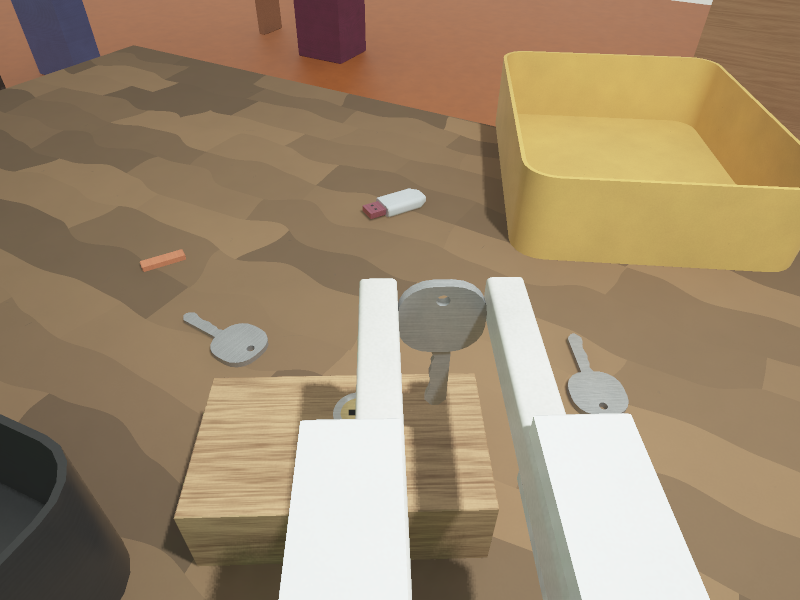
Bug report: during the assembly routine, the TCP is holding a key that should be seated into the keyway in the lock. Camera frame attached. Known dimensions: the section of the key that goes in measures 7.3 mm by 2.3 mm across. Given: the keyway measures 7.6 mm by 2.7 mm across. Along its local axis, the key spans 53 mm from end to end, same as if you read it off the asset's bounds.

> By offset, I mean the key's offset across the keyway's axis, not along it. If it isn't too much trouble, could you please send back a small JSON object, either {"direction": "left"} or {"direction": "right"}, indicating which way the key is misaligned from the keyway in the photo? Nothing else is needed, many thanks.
{"direction": "right"}
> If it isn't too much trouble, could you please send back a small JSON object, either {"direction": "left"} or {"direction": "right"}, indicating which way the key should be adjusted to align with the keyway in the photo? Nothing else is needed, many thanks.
{"direction": "left"}
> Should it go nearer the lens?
No
